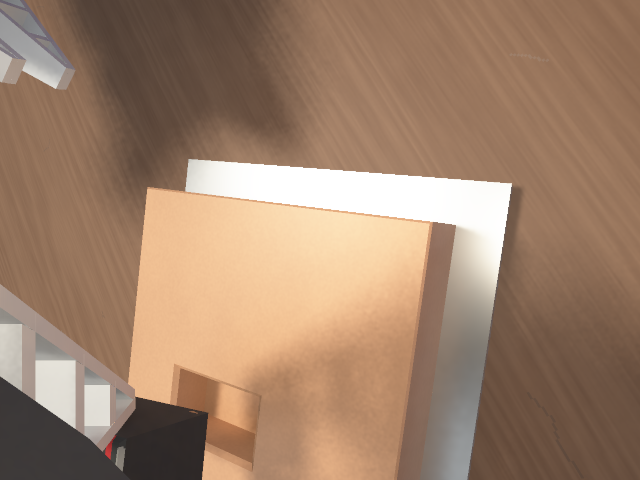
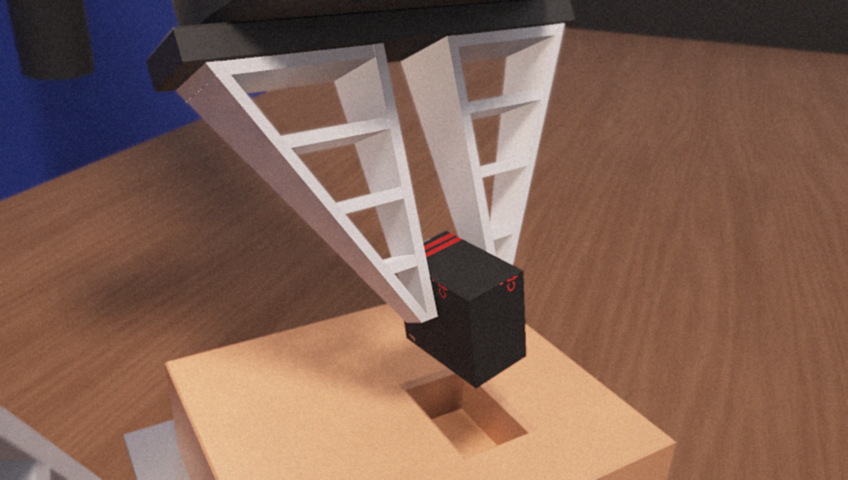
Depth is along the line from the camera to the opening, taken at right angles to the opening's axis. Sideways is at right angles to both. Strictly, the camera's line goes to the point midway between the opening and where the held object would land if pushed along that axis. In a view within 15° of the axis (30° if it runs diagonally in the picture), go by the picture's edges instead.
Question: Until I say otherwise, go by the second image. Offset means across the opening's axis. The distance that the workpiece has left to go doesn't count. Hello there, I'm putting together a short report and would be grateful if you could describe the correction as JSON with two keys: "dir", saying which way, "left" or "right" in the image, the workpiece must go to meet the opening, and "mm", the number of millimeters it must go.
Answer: {"dir": "right", "mm": 1}

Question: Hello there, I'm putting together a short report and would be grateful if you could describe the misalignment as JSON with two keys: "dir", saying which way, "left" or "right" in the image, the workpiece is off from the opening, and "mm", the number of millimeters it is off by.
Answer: {"dir": "left", "mm": 1}

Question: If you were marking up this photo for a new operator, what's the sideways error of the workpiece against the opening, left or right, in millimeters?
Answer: Left, 1 mm

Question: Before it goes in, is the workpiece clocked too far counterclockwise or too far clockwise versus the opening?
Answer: counterclockwise

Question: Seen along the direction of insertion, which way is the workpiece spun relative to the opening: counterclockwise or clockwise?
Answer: It's spun counterclockwise.

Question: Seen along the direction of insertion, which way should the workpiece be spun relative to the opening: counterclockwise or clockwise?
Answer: It should be spun clockwise.

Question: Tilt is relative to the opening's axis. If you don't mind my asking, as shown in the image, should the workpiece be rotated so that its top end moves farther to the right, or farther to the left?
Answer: Its top end should move 7° farther to the right.

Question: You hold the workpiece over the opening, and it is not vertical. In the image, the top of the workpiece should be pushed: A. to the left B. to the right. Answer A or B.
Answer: B

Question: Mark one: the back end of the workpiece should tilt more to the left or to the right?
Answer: right

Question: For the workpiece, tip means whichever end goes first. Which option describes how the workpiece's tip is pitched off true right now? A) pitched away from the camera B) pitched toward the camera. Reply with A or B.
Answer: A

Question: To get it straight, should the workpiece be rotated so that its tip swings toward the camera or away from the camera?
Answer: Toward the camera
